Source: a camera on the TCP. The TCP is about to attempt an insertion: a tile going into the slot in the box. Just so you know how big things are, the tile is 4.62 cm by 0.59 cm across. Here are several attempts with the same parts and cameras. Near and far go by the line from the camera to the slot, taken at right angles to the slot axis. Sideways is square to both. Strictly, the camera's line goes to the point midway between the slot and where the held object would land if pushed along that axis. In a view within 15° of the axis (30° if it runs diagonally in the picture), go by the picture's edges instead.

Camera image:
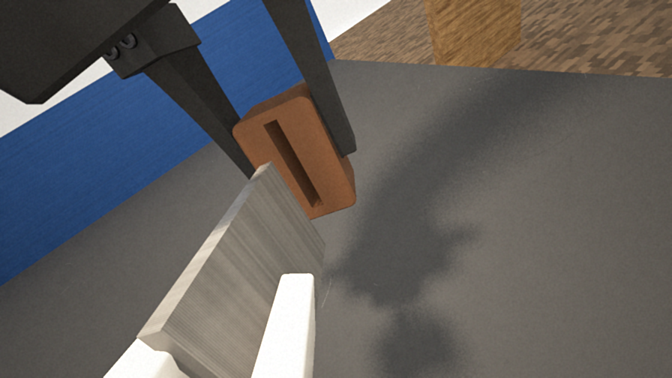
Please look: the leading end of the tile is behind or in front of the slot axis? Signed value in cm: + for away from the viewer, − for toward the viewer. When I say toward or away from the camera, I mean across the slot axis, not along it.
1.11

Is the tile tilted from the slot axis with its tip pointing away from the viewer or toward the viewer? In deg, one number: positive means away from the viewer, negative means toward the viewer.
3
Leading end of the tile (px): (295,208)
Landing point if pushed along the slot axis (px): (299,189)
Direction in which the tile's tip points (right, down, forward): [0.06, -0.49, 0.87]

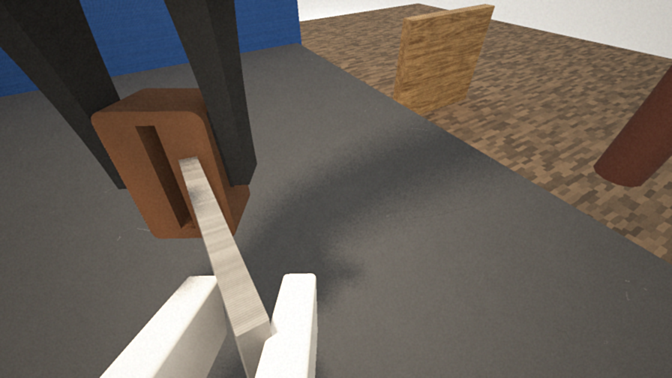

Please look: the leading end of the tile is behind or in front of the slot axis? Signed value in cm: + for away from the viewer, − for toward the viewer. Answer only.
0.18
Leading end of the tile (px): (202,209)
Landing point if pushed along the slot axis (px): (204,206)
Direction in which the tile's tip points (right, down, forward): [-0.54, -0.49, 0.69]

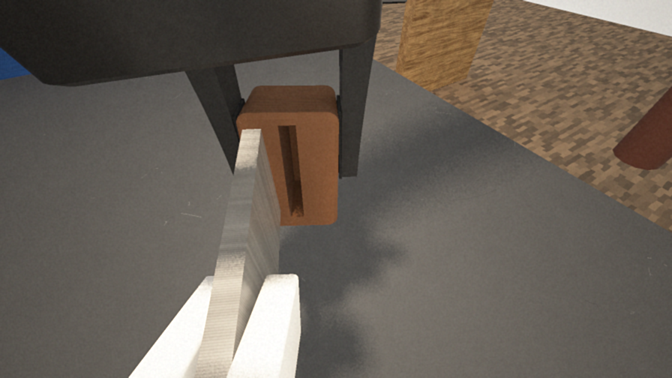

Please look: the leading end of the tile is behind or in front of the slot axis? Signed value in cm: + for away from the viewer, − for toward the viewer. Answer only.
-0.12

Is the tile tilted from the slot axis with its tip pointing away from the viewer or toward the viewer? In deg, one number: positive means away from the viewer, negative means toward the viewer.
-10
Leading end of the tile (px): (264,176)
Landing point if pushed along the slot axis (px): (266,169)
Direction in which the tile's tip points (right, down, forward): [-0.10, -0.77, 0.63]

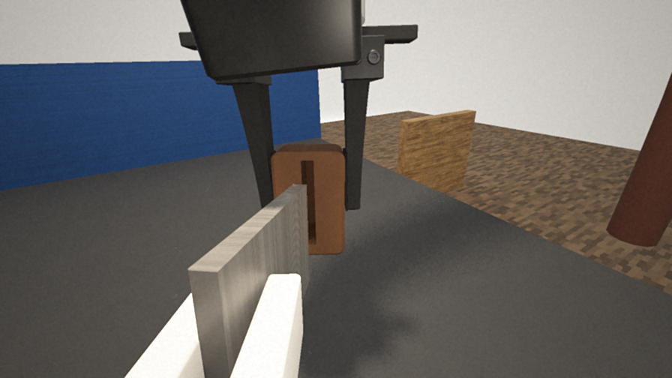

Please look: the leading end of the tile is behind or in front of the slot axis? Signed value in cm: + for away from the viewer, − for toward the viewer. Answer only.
0.61

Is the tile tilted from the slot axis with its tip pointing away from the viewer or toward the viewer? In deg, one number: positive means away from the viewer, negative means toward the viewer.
2
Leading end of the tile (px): (301,234)
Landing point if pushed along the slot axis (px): (305,215)
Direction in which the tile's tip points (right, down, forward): [0.12, -0.23, 0.97]

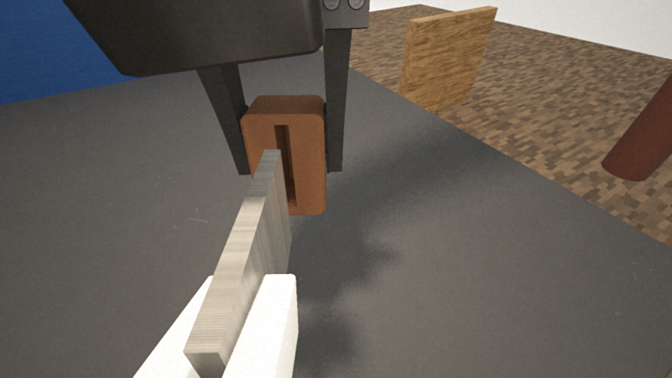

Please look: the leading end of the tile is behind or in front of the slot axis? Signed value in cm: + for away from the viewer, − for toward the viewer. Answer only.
0.00

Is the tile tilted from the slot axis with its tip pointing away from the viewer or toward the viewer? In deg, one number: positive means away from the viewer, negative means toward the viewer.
0
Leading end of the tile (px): (279,198)
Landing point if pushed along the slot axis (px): (286,169)
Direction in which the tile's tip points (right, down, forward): [-0.03, -0.58, 0.81]
